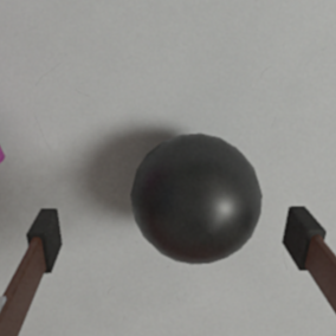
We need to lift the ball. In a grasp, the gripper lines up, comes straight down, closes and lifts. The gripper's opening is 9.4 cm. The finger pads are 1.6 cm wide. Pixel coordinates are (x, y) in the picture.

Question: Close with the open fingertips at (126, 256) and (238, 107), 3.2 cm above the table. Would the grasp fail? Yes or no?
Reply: No
